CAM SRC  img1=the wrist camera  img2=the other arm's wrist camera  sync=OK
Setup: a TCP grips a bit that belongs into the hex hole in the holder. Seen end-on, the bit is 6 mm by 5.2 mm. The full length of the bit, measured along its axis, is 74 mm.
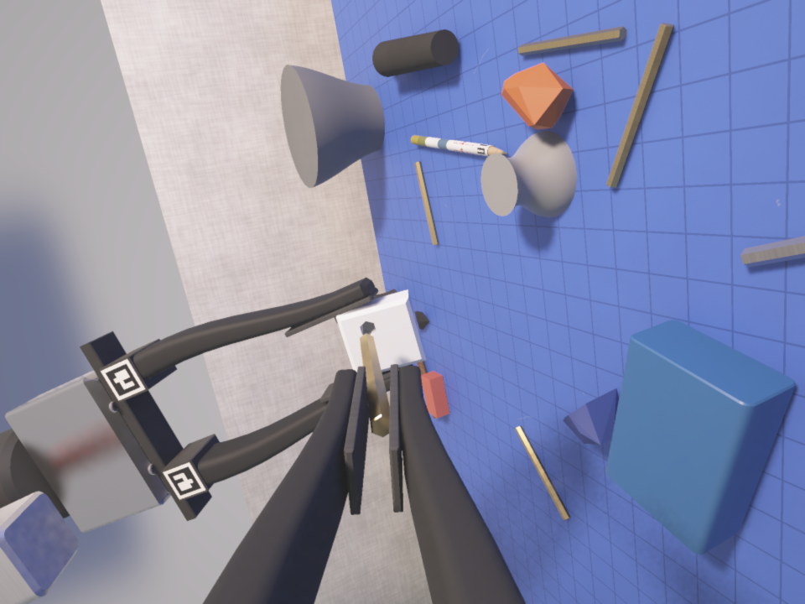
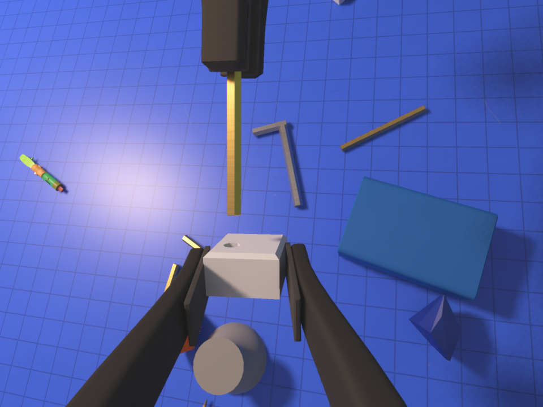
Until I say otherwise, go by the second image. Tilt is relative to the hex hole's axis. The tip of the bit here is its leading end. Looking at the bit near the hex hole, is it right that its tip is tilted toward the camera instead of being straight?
Yes
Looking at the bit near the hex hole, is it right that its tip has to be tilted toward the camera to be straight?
No
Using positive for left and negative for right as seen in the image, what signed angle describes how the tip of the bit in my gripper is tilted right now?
2°
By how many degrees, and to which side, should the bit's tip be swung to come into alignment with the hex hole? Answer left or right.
2 degrees, right
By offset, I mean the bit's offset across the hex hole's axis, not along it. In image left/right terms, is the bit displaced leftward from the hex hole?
No
